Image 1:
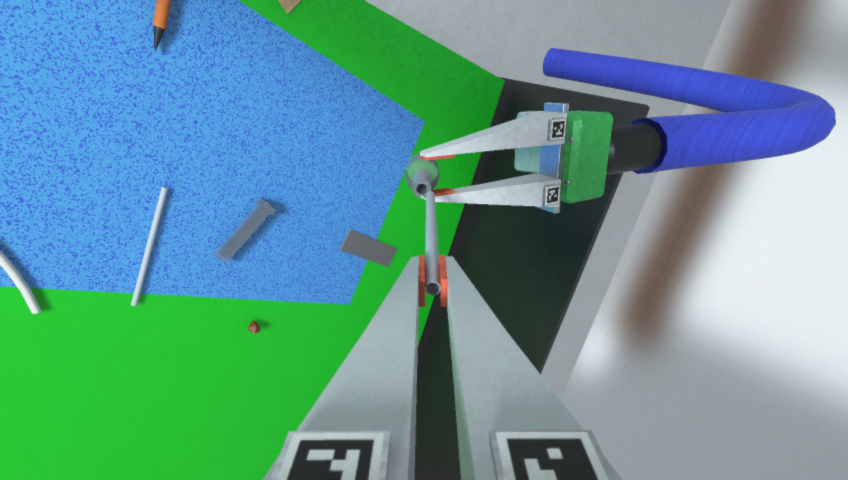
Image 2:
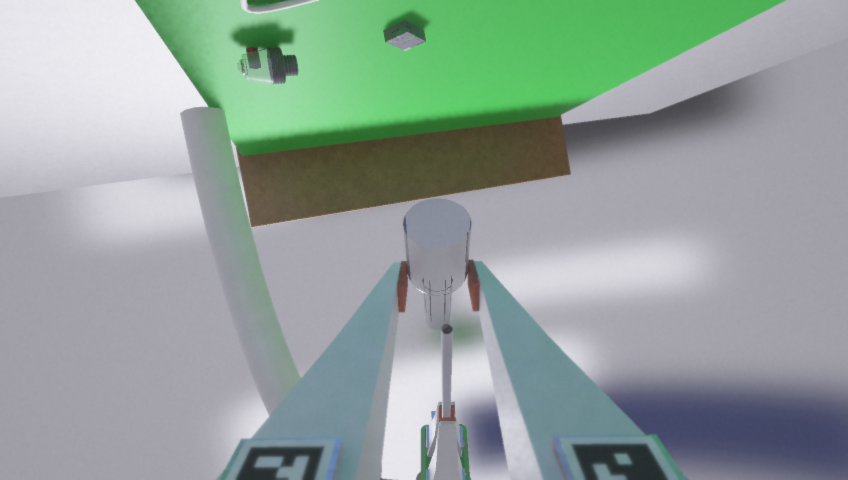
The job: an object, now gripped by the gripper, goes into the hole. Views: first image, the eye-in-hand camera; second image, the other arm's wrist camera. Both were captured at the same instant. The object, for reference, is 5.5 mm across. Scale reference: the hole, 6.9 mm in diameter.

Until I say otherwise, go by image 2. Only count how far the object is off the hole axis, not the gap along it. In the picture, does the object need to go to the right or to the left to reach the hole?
It needs to go to the left.
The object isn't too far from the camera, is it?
No, it isn't.
